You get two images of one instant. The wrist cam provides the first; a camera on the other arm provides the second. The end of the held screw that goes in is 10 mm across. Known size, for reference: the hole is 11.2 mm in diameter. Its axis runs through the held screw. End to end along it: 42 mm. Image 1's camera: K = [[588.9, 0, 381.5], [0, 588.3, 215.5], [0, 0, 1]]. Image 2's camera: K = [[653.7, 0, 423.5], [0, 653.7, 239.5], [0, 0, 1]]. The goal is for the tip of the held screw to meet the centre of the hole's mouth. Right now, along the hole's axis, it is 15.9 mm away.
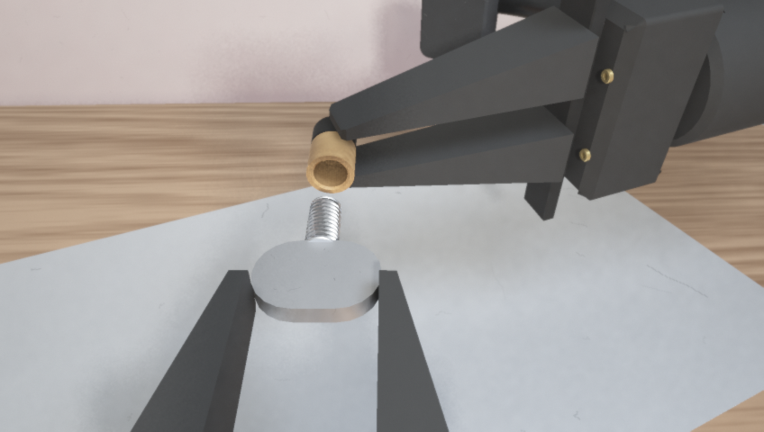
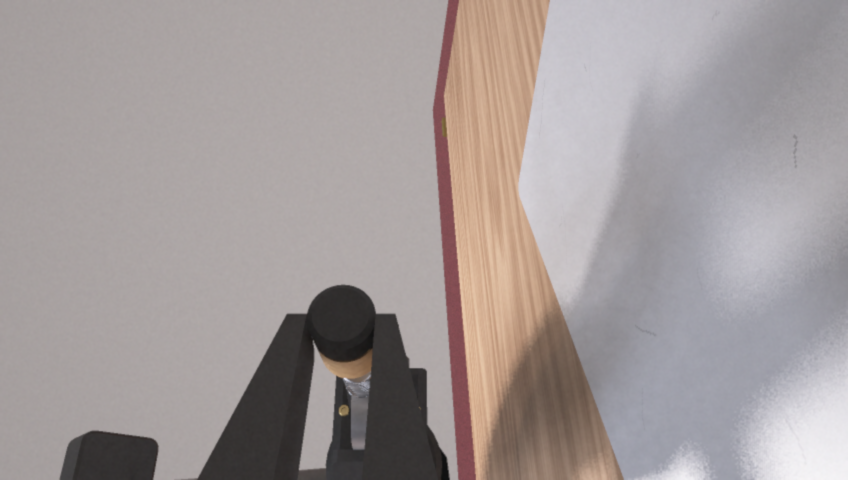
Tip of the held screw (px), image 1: (326, 207)
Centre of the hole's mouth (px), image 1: (330, 175)
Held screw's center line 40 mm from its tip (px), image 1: (313, 310)
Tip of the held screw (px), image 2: (356, 365)
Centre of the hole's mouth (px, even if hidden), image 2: (351, 348)
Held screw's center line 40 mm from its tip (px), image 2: (367, 400)
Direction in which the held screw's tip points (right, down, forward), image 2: [0.00, -0.46, -0.89]
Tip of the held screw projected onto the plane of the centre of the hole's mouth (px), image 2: (351, 347)
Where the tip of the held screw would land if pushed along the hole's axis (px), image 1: (329, 175)
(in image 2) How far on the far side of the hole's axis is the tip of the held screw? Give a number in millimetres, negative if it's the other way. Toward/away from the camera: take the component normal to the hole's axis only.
0.2
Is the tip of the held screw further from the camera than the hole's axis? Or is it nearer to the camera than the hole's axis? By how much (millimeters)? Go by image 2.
Further, 0.2 mm
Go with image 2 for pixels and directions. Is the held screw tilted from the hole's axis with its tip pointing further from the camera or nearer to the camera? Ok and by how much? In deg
0°
